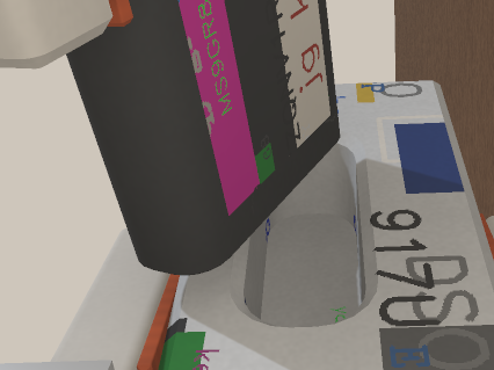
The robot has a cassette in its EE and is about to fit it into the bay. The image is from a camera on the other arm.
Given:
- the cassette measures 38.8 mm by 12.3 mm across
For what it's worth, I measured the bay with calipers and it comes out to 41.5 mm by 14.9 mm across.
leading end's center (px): [250, 188]
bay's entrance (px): [305, 209]
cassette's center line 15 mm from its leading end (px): [227, 78]
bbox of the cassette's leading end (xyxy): [138, 124, 338, 277]
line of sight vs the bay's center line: 54 deg
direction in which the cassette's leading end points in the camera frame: [0.11, 0.79, 0.61]
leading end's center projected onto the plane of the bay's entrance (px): [253, 213]
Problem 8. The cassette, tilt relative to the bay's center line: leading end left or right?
right
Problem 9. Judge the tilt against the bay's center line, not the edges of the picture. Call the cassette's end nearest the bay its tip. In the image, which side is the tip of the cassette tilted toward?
Right
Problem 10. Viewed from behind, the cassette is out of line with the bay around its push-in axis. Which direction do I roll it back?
Counterclockwise
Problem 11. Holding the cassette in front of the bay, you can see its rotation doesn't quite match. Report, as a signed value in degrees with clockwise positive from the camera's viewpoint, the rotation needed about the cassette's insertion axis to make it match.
-26 degrees
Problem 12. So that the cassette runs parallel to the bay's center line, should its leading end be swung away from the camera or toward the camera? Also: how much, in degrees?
5 deg away
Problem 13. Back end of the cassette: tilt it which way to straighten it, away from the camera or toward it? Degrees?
Toward the camera, 5°
